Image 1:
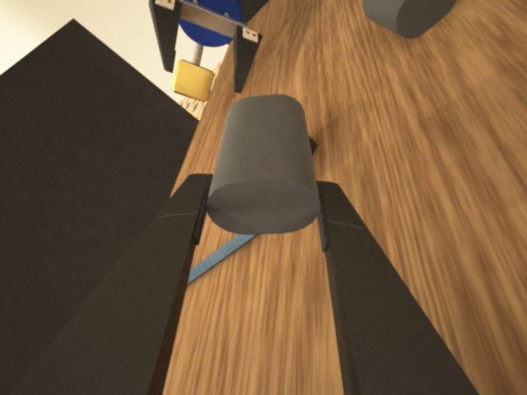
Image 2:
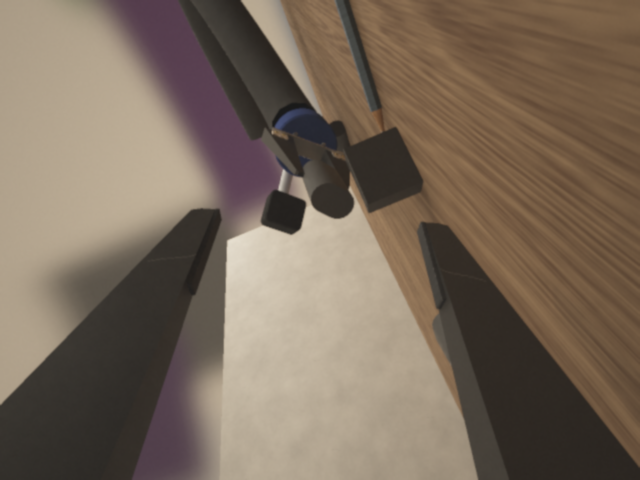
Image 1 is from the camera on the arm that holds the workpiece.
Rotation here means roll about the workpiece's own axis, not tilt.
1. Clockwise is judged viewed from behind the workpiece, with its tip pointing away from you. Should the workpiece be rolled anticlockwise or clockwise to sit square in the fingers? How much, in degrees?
Clockwise, 10°
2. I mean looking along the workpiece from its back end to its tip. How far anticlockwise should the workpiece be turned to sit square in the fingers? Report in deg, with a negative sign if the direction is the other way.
-10
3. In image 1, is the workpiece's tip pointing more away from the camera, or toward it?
Away
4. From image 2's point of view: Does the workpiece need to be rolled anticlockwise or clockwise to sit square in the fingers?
Anticlockwise
